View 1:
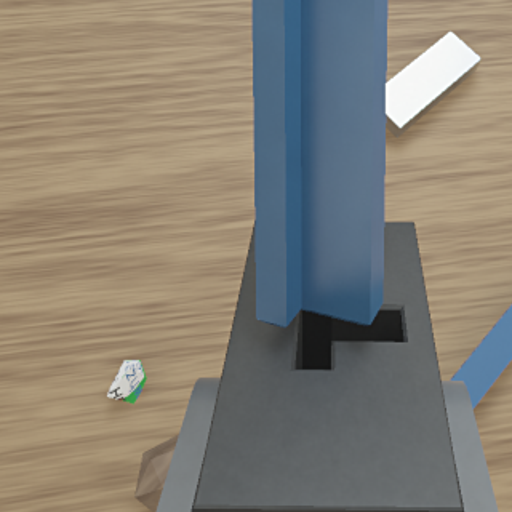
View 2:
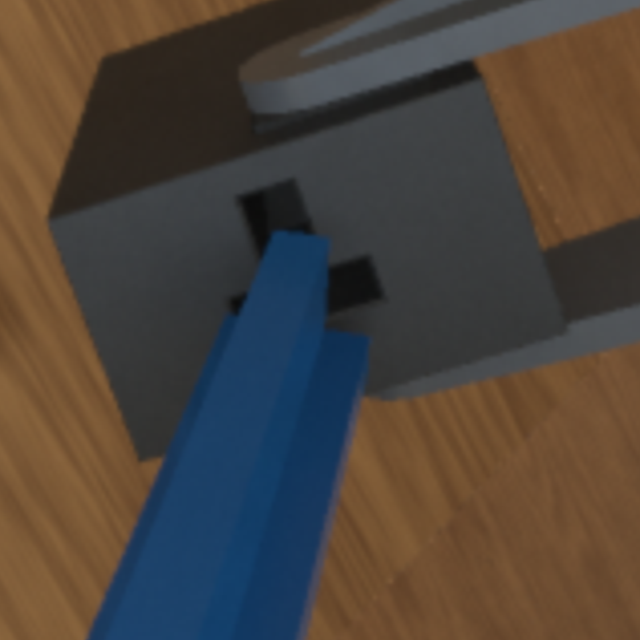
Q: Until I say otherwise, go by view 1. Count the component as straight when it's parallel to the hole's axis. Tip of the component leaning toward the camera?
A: Yes
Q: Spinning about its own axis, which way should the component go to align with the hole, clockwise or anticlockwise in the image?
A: It should go anticlockwise.
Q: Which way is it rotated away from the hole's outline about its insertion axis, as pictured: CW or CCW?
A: CW
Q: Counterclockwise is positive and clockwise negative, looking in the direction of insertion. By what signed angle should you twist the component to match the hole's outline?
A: +22°
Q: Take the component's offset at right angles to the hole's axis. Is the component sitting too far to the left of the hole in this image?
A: Yes
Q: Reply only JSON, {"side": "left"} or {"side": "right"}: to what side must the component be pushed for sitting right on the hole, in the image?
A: {"side": "right"}
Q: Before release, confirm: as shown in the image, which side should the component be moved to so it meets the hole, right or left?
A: Right
